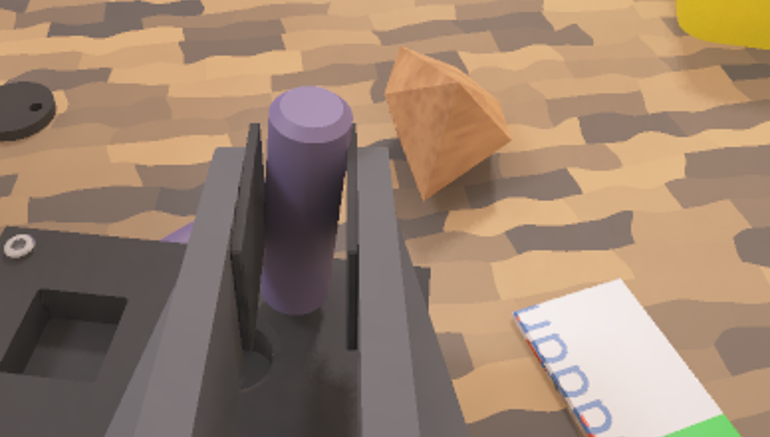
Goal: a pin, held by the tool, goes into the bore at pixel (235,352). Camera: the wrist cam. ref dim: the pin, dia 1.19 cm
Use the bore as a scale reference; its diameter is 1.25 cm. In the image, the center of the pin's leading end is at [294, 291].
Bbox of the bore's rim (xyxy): [198, 320, 272, 385]
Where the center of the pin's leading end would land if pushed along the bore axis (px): [295, 303]
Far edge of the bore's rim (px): [233, 321]
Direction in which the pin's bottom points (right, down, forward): [-0.10, 0.75, 0.65]
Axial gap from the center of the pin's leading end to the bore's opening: 3.3 mm
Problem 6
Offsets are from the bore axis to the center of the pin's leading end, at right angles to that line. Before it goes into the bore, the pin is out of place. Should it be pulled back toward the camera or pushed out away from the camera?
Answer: Pulled back
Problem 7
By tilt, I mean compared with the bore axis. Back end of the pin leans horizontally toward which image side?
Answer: Right
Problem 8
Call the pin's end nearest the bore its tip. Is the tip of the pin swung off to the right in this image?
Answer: No.
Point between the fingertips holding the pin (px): [305, 171]
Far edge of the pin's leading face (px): [291, 270]
